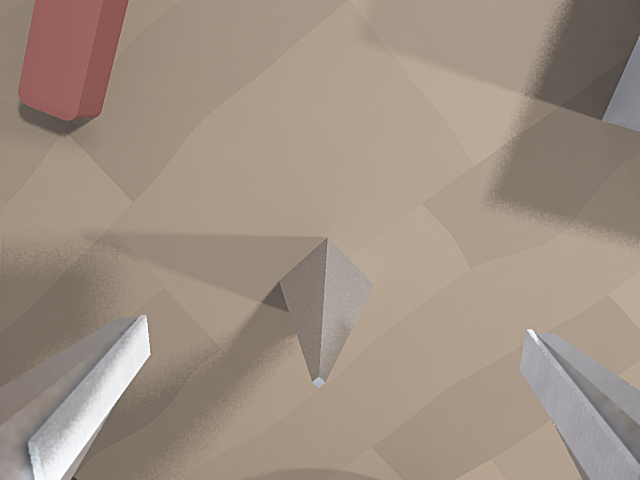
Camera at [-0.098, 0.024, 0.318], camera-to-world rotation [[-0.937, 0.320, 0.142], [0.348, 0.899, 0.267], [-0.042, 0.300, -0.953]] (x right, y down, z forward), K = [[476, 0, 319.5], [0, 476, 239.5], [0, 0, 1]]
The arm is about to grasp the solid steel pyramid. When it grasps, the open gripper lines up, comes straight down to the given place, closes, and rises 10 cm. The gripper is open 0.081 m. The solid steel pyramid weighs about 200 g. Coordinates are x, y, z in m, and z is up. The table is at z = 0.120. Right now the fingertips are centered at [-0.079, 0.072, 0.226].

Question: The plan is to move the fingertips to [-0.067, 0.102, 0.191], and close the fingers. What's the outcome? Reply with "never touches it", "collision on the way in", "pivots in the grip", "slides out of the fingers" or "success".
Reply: success

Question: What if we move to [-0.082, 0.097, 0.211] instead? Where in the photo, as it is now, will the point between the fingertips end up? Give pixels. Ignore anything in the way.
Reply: [378, 390]

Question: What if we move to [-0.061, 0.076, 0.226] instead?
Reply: [265, 378]
